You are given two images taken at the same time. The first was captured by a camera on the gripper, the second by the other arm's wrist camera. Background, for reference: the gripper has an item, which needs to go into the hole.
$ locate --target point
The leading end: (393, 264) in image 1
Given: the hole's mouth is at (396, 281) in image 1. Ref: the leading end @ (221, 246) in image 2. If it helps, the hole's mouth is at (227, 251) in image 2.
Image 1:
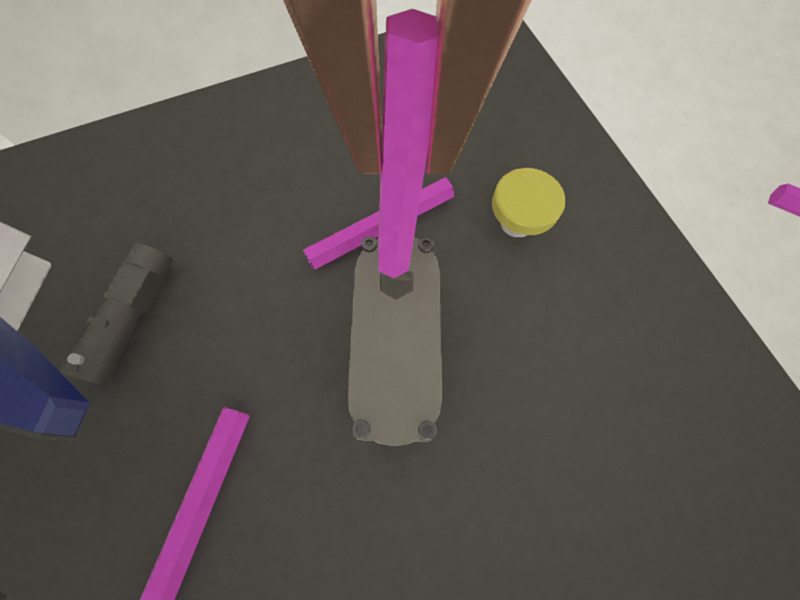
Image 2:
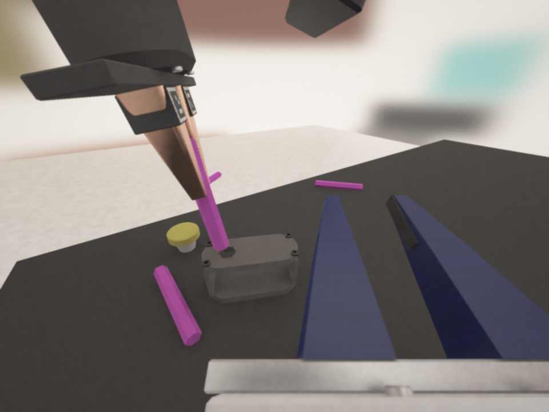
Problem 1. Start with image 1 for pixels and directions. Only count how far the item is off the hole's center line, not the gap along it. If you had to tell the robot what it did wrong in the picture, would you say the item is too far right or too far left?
I'd say it's too far left.

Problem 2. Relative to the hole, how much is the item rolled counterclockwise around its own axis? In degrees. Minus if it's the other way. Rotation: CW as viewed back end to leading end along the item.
6

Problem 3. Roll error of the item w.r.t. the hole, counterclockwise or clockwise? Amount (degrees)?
6 degrees counterclockwise

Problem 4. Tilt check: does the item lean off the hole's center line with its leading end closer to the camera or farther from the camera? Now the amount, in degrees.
8 degrees closer

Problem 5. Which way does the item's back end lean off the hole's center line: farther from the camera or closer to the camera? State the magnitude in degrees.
8 degrees farther

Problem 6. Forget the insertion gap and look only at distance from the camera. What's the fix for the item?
Move it toward the camera.

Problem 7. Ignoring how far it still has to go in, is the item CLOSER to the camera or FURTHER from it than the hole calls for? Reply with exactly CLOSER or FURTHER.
FURTHER

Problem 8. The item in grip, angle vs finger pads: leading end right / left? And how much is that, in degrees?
4 degrees left

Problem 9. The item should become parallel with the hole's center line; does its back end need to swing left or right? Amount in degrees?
4 degrees left
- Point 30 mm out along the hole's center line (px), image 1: (395, 246)
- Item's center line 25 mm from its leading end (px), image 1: (396, 222)
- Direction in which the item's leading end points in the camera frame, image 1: [-0.07, 0.47, 0.88]
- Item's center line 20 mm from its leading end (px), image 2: (214, 226)
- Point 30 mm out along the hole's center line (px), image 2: (222, 223)
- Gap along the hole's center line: 8.2 mm
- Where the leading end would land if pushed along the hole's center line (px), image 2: (222, 253)
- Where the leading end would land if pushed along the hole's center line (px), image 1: (393, 272)

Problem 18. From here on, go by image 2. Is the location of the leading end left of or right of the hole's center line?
Left

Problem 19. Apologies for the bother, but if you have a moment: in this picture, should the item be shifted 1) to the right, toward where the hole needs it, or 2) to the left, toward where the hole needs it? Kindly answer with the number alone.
1
